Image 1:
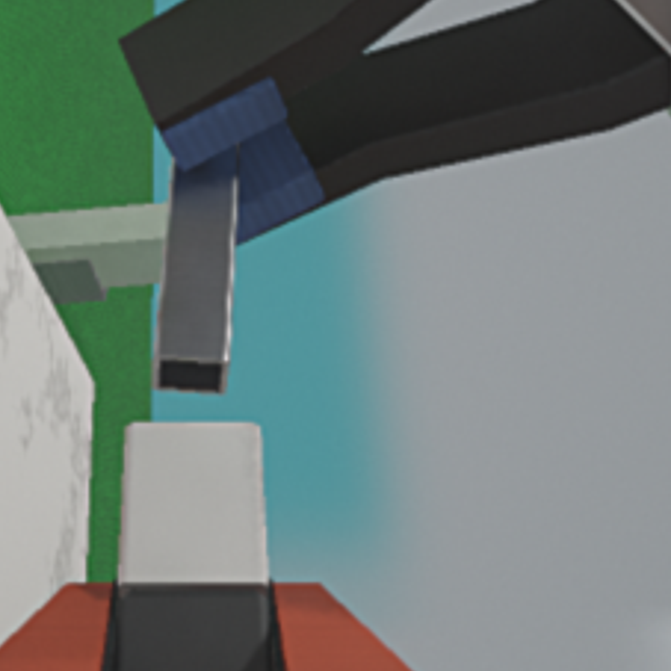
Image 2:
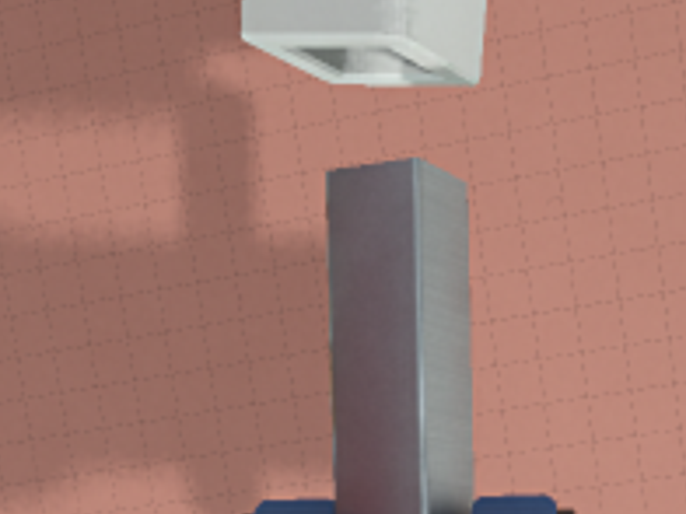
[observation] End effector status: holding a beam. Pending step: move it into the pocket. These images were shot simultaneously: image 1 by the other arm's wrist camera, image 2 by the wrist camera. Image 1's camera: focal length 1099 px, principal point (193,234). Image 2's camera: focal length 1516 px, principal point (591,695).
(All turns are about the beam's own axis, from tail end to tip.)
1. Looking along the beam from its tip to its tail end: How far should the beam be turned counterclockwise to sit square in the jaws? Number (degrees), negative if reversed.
22.6
